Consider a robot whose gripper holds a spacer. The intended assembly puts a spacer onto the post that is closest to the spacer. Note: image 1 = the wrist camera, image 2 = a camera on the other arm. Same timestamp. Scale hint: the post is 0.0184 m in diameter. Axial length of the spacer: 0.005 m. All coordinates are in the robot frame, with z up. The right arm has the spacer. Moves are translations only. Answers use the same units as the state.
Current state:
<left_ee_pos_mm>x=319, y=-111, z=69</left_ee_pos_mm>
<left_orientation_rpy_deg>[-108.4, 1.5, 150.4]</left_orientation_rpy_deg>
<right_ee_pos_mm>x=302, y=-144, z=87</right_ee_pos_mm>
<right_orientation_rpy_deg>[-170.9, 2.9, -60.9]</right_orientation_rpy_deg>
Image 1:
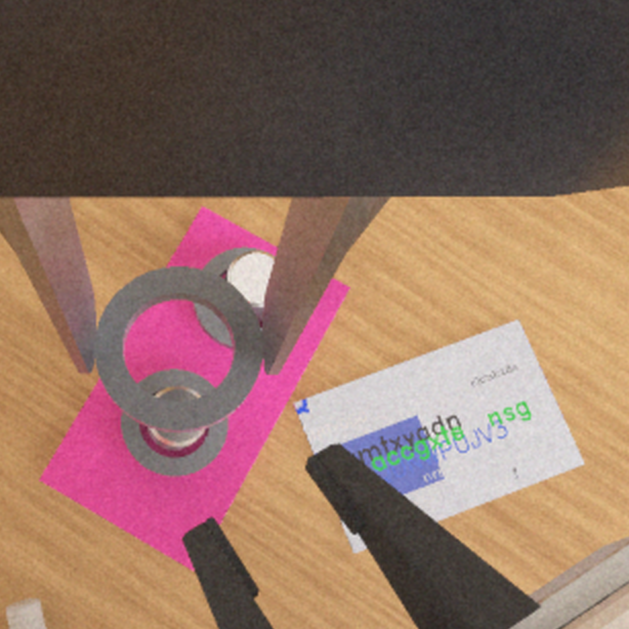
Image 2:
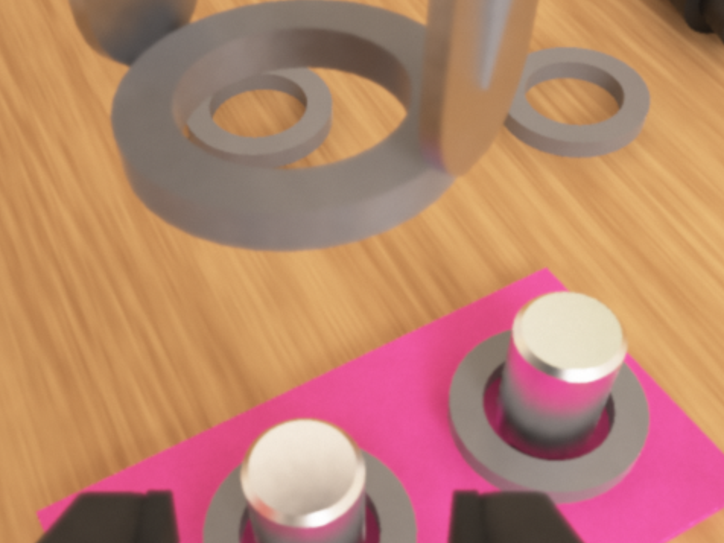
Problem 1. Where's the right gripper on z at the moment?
87

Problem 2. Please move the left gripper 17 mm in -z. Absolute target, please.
x=319, y=-111, z=52
